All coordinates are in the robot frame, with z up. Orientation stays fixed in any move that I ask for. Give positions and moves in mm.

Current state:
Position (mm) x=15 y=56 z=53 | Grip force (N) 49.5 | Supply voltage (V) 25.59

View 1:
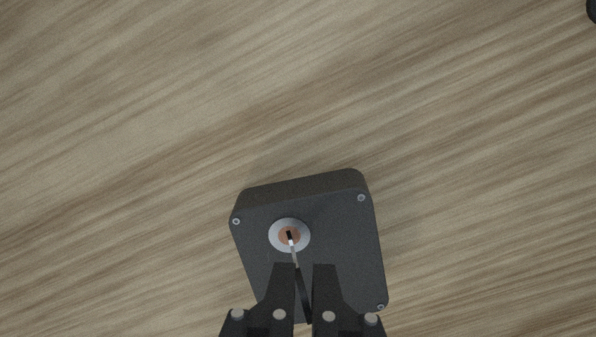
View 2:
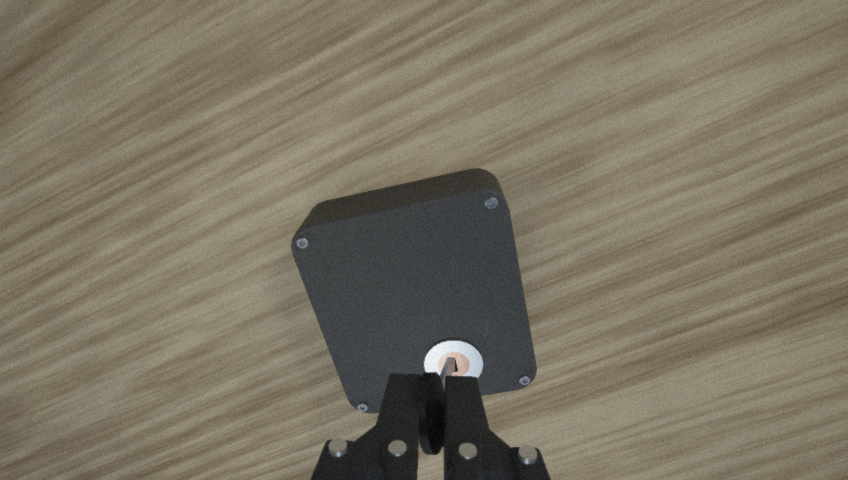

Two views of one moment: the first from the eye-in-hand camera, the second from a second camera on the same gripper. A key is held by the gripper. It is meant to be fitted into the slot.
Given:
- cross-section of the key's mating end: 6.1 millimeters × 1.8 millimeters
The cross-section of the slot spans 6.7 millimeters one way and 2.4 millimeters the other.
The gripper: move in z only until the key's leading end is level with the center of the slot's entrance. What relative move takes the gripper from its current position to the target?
x=0 y=0 z=-1
